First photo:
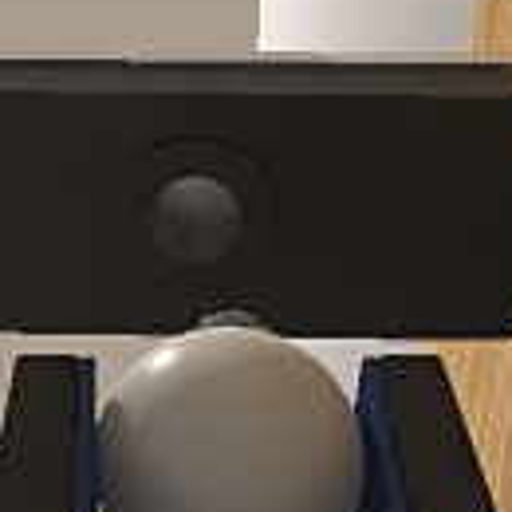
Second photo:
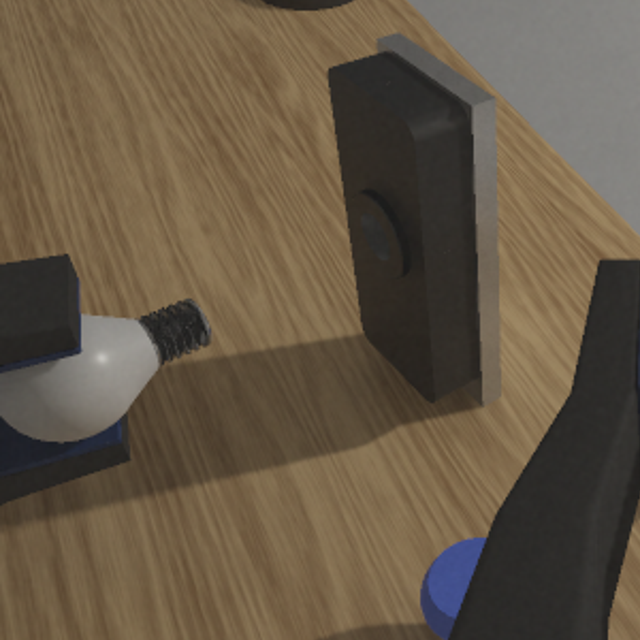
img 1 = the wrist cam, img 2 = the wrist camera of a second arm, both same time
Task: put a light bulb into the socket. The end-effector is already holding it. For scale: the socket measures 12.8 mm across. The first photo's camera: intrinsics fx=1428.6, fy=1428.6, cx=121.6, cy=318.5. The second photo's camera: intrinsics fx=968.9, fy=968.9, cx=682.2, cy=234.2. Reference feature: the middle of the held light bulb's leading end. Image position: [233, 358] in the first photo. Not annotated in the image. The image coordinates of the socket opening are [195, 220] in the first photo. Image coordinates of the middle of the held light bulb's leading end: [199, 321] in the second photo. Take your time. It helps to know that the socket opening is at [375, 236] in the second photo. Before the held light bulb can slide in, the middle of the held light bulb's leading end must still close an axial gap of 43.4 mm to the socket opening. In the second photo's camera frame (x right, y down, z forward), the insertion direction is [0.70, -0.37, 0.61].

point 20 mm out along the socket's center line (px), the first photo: [196, 271]
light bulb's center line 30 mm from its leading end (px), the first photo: [227, 475]
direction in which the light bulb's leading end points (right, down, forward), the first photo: [0.09, -0.34, 0.94]
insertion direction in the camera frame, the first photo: [0.04, -0.40, 0.92]
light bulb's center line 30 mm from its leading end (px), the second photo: [52, 383]
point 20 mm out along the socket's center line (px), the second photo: [299, 268]
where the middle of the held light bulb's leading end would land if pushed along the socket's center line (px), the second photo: [373, 246]
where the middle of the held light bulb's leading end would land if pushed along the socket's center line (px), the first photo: [223, 229]

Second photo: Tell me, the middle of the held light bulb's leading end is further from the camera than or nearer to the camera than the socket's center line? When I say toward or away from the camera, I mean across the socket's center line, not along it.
further

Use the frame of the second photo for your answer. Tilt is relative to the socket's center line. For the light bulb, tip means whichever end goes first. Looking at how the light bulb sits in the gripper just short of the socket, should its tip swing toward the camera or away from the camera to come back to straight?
Its tip should swing 5° toward the camera.

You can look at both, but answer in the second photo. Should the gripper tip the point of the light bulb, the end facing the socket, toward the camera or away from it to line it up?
Toward the camera

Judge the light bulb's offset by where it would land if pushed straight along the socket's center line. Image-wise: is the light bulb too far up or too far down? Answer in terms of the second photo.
Too far down

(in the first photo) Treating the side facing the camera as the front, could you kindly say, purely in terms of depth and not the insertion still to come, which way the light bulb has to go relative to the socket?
Toward the front

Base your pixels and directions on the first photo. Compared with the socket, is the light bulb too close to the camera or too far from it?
Too far
